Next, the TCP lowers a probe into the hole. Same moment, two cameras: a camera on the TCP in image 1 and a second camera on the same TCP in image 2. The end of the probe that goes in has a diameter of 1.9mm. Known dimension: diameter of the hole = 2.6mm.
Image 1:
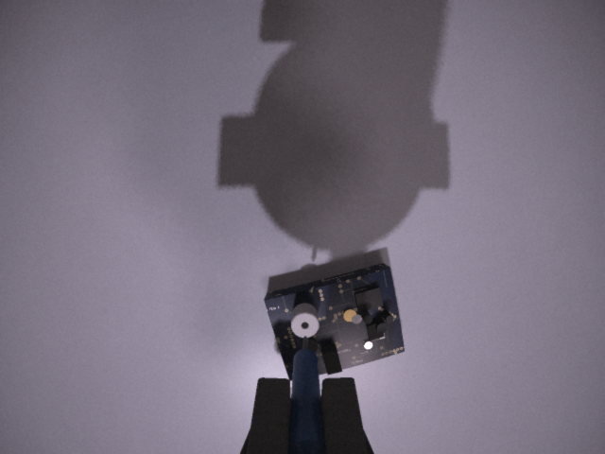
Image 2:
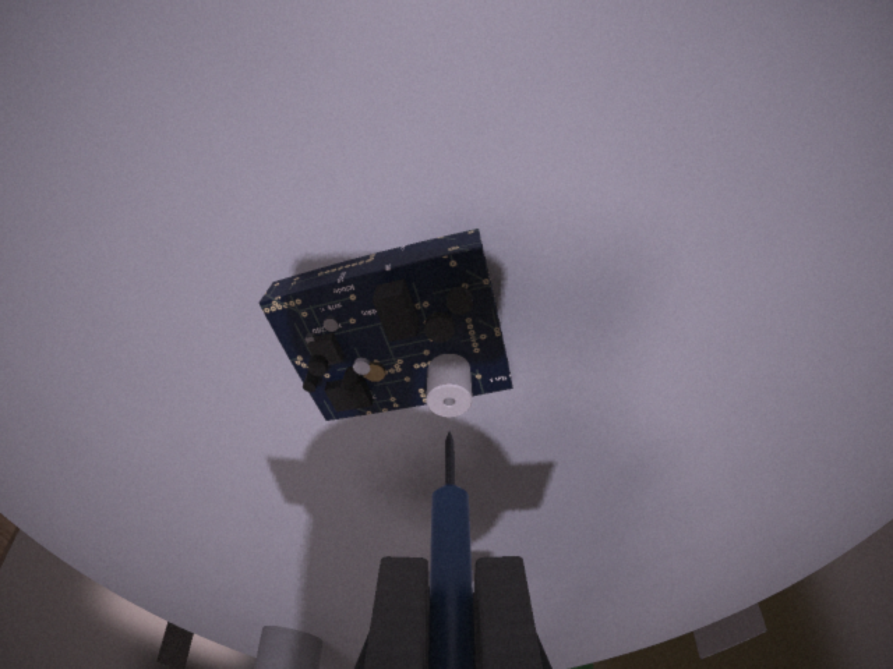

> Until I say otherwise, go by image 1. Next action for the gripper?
It's lined up and straight, so push it straight in.
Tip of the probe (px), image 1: (305, 336)
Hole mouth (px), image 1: (305, 325)
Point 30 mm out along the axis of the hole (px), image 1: (305, 367)
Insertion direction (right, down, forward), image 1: [0.00, -0.05, 1.00]
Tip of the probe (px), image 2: (449, 431)
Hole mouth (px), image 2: (449, 402)
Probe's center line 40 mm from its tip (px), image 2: (451, 622)
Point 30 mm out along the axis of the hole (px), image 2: (450, 521)
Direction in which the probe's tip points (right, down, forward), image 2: [0.00, -0.57, 0.82]
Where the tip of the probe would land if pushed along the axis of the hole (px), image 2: (449, 401)
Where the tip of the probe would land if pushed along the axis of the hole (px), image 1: (305, 326)

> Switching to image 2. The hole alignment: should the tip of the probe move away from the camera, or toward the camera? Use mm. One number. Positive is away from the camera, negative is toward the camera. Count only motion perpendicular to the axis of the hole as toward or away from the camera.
0
